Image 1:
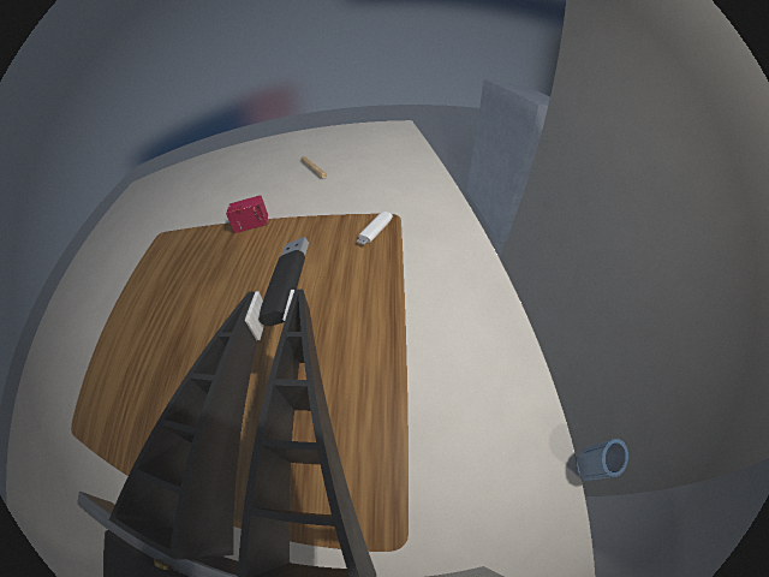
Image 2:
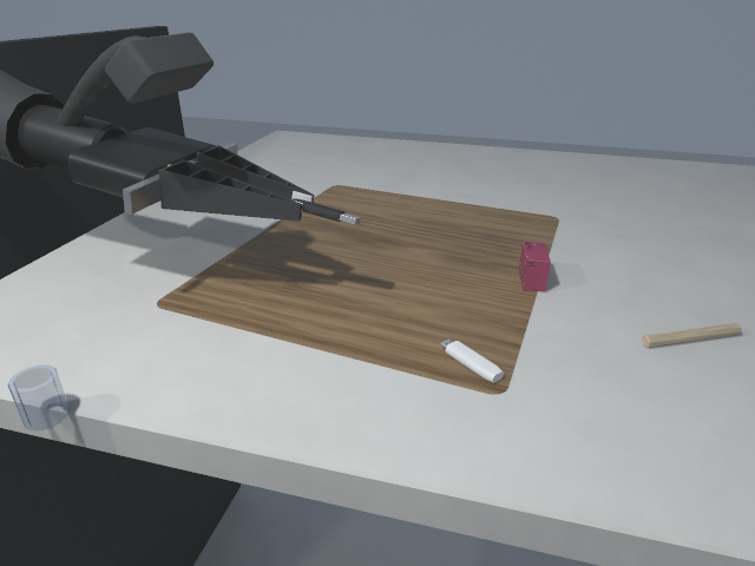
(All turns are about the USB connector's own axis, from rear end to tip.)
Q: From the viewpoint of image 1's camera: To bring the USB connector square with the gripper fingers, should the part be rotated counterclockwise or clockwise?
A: clockwise
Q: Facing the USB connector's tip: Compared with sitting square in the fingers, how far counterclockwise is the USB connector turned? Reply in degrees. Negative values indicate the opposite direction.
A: -19
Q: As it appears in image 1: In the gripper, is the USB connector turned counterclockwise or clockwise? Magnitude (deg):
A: counterclockwise, 19 degrees
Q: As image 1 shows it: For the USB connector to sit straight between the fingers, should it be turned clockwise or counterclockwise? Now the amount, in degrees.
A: clockwise, 19 degrees
